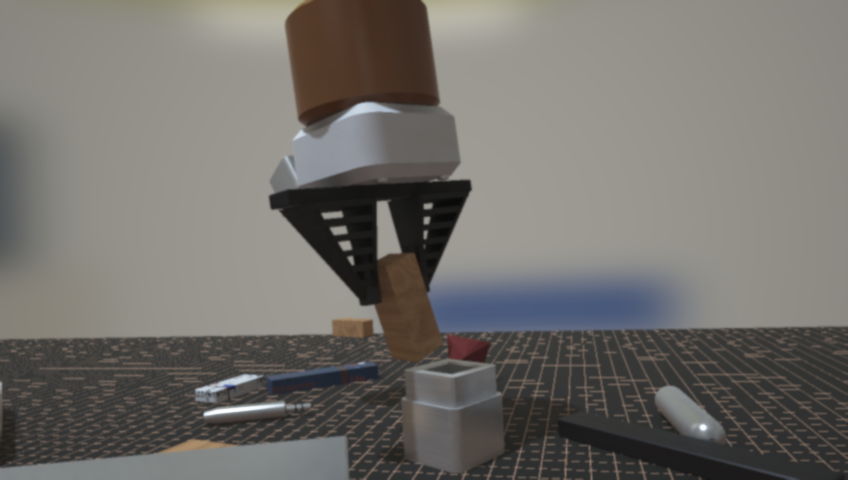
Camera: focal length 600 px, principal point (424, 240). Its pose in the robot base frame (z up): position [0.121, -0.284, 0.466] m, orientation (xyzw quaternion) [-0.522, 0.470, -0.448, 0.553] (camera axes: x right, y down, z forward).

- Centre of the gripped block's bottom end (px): (418, 352)
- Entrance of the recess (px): (450, 367)
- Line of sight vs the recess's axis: 79°
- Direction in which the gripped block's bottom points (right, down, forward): [0.29, 0.93, 0.21]
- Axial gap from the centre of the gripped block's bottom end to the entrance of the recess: 4.9 mm
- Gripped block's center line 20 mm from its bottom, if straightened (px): (416, 307)
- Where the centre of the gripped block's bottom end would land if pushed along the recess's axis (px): (418, 363)
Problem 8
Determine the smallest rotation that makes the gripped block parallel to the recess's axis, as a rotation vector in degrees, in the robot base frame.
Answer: [12, 15, 0]
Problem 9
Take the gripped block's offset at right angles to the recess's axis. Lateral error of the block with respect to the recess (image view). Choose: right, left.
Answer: Left
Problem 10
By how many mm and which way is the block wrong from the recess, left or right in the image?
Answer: 13.5 mm left
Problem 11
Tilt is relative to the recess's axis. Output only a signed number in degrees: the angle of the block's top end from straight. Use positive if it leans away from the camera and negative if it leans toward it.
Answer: -13
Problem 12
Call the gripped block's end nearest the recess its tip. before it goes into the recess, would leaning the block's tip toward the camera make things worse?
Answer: no
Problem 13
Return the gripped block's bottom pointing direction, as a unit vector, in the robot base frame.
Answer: [0.26, -0.21, -0.94]
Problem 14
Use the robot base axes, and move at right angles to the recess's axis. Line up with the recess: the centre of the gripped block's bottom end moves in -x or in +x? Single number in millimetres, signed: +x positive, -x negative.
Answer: -10.3
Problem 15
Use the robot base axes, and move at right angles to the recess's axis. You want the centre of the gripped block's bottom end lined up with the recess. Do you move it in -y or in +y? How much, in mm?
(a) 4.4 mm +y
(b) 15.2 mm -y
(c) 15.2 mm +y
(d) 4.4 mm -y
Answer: b
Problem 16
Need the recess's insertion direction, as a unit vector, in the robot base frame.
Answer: [0.00, 0.00, -1.00]
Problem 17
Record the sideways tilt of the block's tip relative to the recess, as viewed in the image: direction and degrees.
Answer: Right, 14°
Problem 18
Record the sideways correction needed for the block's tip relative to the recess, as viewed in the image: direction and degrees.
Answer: Left, 14°
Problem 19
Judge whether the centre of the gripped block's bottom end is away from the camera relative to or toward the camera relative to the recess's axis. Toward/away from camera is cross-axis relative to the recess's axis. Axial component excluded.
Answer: Away
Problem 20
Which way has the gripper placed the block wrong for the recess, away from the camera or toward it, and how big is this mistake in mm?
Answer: Away from the camera, 12.5 mm.
